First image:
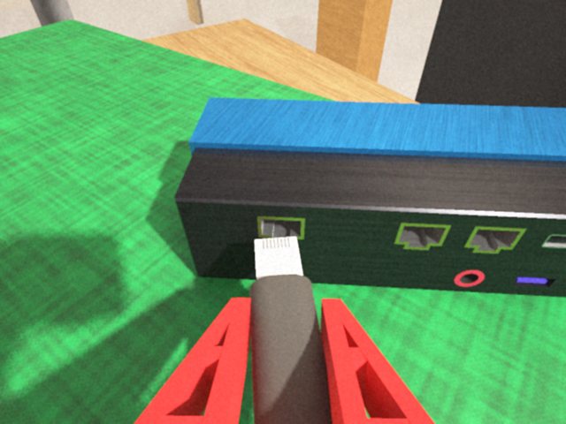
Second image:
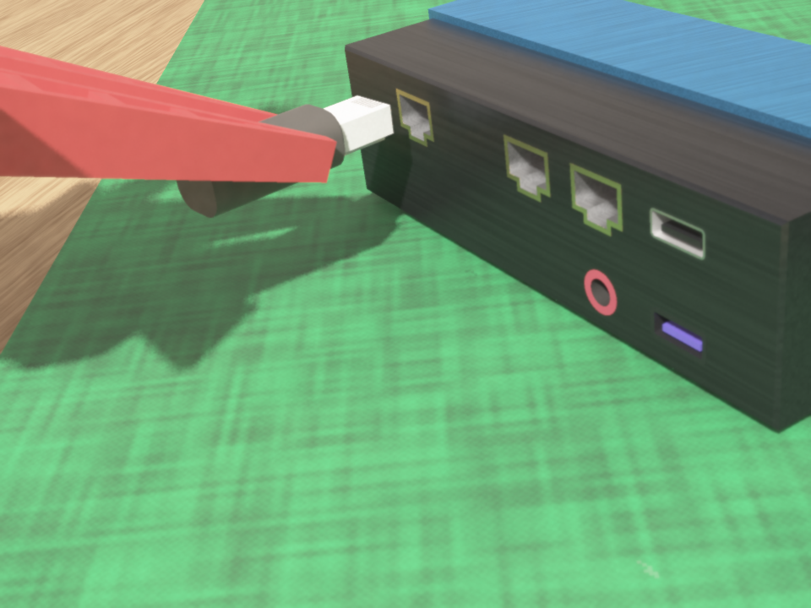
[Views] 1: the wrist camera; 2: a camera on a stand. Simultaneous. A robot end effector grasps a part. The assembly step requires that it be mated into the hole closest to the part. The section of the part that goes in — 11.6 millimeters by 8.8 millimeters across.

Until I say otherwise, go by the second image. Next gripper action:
Tilt the part's tail end 2° toward the top of the picture and 9° further from the camera, pivoting on its tip. Shift the part 3.0 mm toward the bottom of the picture. Then push it straight in.

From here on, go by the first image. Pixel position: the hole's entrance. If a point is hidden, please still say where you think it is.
[281, 228]

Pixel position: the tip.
[275, 245]

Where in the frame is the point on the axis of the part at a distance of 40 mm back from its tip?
[291, 392]

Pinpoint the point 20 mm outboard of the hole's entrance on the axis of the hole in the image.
[275, 282]

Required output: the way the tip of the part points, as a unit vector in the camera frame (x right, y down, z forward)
[-0.10, -0.68, 0.73]

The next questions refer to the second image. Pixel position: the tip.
[375, 114]

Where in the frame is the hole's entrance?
[414, 114]

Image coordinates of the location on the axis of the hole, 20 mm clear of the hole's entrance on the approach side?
[339, 140]

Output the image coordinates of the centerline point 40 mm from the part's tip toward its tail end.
[228, 171]

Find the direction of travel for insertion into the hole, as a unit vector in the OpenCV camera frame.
[0.84, -0.36, 0.40]

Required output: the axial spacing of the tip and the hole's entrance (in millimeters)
9.6 mm

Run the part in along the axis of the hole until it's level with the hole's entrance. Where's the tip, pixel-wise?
[411, 102]

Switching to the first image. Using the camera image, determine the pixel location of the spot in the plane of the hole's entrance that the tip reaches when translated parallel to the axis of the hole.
[278, 221]
